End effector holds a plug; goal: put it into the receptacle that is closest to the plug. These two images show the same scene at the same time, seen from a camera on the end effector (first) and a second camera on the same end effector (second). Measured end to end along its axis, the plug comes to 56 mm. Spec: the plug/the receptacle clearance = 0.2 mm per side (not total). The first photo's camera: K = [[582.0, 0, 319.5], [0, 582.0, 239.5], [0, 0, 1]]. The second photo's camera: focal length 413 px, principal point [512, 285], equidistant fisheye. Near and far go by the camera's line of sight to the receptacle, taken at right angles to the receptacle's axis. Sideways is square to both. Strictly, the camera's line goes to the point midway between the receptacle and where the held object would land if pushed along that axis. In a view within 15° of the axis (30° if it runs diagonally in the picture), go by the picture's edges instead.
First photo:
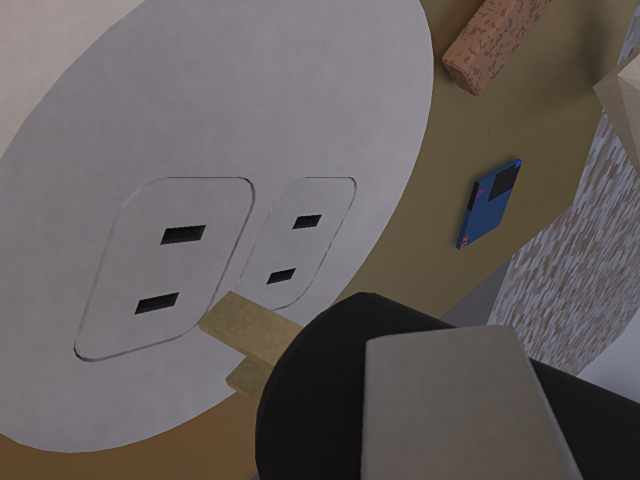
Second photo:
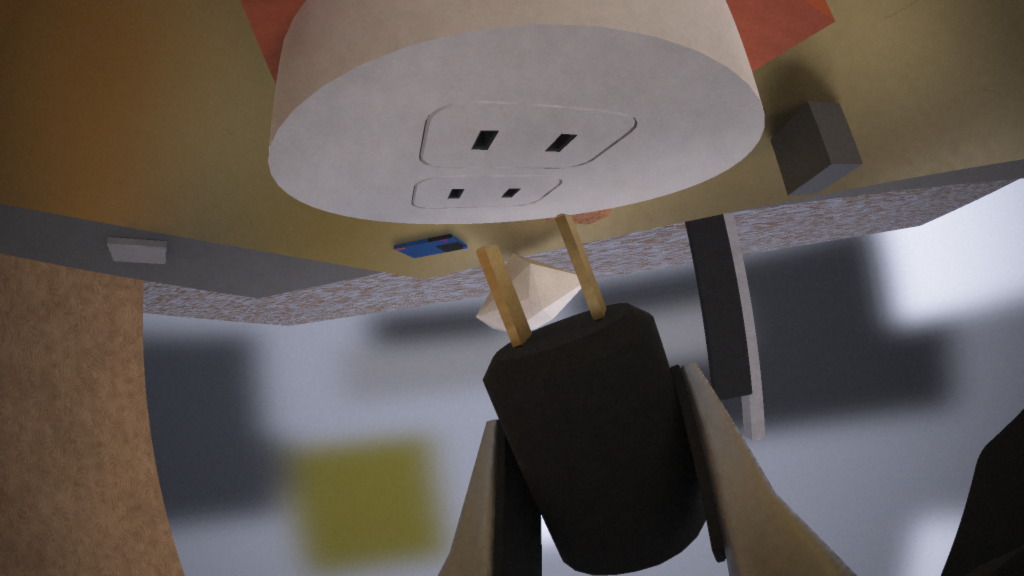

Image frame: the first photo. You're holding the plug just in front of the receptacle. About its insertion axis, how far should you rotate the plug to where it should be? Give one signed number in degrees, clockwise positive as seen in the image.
+35°

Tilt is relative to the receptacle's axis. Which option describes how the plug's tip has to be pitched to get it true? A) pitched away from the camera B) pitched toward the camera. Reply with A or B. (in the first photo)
B

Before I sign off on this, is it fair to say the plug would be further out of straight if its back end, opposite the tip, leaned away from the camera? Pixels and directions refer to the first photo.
No

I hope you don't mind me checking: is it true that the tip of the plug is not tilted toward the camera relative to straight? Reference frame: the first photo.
Yes

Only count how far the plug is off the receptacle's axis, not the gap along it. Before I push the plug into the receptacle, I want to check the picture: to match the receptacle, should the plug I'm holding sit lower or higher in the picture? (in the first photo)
higher

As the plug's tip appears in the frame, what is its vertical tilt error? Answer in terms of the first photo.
Tip tilted down

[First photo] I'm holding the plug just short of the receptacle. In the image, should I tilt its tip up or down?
Up

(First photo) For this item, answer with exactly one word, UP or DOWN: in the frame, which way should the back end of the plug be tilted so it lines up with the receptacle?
DOWN
